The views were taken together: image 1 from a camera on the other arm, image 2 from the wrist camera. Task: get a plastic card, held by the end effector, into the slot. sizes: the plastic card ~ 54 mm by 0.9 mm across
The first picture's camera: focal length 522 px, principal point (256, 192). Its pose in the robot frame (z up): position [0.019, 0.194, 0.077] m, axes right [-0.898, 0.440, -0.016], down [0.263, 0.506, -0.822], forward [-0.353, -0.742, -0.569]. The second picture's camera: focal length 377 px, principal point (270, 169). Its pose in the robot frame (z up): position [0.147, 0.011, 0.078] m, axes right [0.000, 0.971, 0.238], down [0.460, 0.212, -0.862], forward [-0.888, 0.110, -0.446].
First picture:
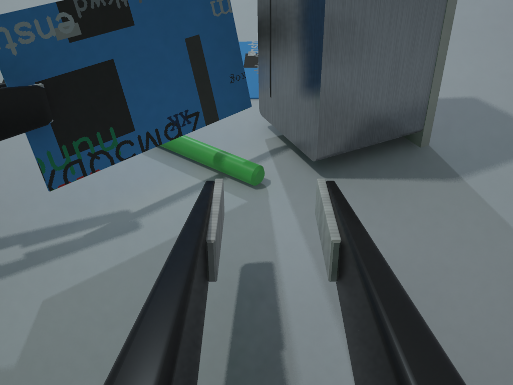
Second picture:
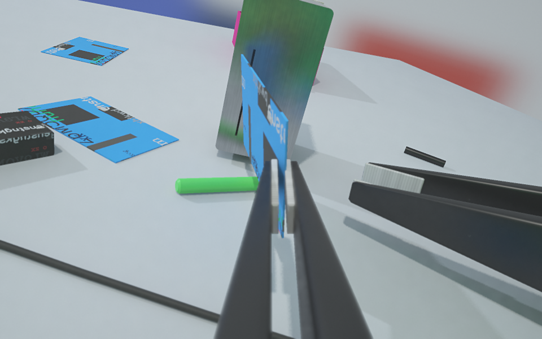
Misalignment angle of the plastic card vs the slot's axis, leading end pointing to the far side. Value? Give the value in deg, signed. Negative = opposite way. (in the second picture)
-1
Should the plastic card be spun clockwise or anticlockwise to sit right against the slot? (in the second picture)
clockwise
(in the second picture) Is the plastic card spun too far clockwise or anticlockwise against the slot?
anticlockwise
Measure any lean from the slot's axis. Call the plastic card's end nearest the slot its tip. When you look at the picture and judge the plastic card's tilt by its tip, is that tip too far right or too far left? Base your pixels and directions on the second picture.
The tip is too far left.
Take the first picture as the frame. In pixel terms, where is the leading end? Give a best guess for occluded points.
(237, 39)
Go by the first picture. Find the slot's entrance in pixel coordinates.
(270, 33)
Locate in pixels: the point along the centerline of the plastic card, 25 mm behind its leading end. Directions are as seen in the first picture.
(184, 56)
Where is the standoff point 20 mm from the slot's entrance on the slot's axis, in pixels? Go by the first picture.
(224, 41)
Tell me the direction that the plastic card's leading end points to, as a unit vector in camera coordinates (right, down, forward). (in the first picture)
[0.75, -0.40, 0.52]
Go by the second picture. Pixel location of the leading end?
(243, 101)
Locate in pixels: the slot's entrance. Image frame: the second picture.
(244, 94)
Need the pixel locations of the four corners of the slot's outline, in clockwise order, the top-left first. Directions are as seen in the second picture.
(253, 50), (255, 51), (237, 134), (235, 133)
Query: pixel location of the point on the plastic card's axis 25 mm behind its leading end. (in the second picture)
(252, 120)
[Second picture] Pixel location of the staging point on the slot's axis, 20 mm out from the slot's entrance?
(242, 105)
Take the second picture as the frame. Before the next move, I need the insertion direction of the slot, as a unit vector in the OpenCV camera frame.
[0.00, -0.46, 0.89]
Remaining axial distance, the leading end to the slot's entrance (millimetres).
14 mm
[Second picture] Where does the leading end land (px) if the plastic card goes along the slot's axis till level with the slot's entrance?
(244, 94)
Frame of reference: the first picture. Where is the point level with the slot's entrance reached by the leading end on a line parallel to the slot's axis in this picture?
(270, 33)
